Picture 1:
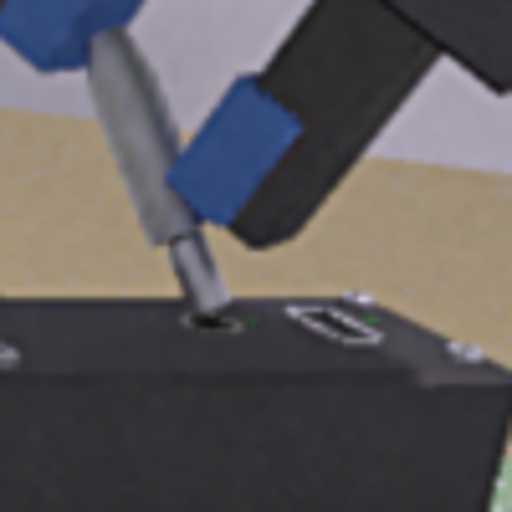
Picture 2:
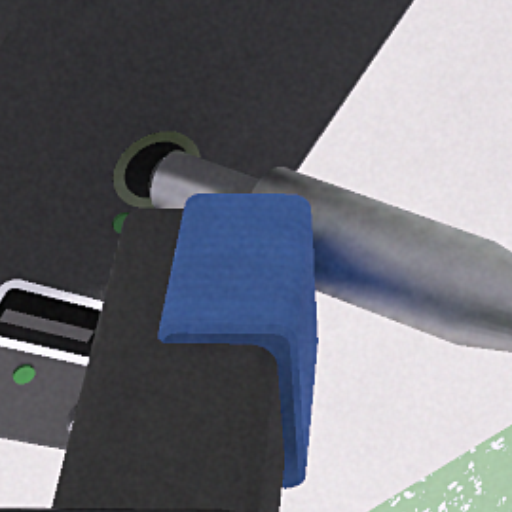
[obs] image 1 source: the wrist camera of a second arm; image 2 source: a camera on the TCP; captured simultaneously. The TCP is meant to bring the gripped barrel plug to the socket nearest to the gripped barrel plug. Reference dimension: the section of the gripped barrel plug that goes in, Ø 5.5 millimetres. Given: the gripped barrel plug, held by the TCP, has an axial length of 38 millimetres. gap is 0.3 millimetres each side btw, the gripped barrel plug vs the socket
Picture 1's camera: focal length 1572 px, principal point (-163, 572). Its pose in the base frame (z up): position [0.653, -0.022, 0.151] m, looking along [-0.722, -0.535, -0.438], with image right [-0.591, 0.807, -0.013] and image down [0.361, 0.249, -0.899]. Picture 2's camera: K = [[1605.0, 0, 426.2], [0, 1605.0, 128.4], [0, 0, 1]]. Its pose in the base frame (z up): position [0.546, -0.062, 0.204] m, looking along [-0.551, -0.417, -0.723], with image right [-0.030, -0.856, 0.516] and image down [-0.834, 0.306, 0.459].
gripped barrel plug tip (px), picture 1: (213, 314)
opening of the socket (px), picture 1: (212, 323)
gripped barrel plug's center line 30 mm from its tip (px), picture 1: (127, 96)
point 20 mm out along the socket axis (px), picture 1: (240, 167)
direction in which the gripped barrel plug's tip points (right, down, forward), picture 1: [0.38, 0.92, 0.07]
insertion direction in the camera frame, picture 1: [-0.07, 0.91, 0.42]
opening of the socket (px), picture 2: (157, 169)
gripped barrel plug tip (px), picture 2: (162, 177)
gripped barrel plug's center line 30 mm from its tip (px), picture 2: (464, 288)
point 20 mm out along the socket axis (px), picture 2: (244, 307)
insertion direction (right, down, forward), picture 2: [-0.47, -0.53, 0.71]
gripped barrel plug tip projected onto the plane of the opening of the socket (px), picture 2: (157, 169)
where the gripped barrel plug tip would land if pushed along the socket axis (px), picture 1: (212, 323)
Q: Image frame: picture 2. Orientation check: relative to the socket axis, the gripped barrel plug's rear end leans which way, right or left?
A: right
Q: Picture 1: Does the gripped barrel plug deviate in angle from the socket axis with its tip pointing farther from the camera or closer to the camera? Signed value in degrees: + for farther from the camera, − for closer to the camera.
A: -13
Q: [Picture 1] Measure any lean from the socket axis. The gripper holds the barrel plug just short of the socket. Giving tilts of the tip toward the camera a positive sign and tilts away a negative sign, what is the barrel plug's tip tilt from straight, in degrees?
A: +13°
